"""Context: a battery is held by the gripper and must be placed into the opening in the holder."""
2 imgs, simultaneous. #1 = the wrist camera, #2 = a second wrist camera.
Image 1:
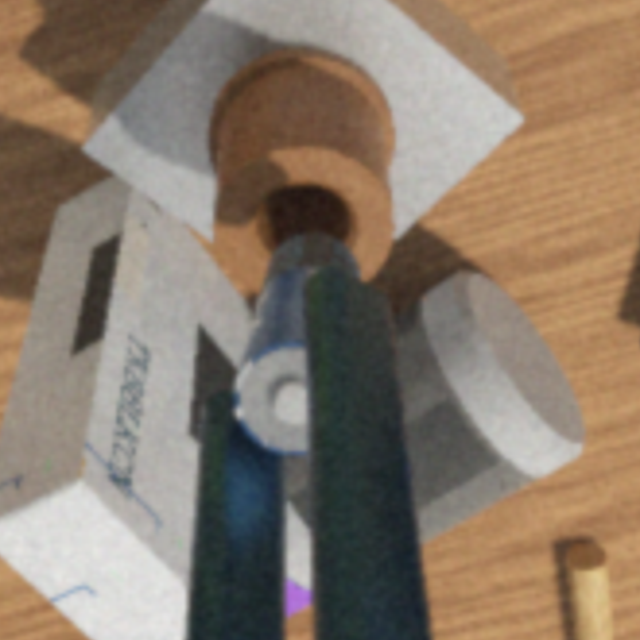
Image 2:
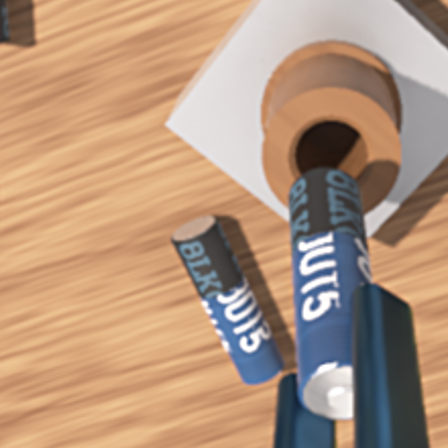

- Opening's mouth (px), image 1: (303, 228)
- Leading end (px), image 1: (313, 278)
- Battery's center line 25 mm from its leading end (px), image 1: (305, 331)
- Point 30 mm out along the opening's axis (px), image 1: (305, 338)
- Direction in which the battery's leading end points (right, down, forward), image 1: [0.07, -0.36, 0.93]
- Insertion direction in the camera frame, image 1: [0.00, -0.63, 0.78]
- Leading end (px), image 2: (324, 196)
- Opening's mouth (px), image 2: (331, 158)
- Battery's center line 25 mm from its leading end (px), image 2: (332, 285)
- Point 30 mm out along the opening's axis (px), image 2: (331, 213)
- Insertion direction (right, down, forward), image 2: [0.00, -0.53, 0.85]
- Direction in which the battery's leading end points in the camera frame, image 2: [-0.06, -0.76, 0.65]
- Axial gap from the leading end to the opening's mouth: 17.0 mm
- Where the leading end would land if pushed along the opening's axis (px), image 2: (325, 166)
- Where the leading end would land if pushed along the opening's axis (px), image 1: (311, 219)
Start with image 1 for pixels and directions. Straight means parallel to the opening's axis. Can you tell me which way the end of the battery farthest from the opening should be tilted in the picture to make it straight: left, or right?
Right
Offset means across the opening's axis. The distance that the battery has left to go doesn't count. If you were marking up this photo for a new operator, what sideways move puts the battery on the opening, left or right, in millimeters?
Left, 1.4 mm
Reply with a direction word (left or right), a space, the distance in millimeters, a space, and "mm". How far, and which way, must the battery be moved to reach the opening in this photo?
left 1.4 mm
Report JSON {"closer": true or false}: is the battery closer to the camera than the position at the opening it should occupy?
{"closer": true}
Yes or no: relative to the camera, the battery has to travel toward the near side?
No
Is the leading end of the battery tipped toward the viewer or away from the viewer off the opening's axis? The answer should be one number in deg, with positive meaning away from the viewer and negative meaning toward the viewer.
17.5
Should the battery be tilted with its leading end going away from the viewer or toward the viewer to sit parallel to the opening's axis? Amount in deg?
Toward, 17.5 degrees
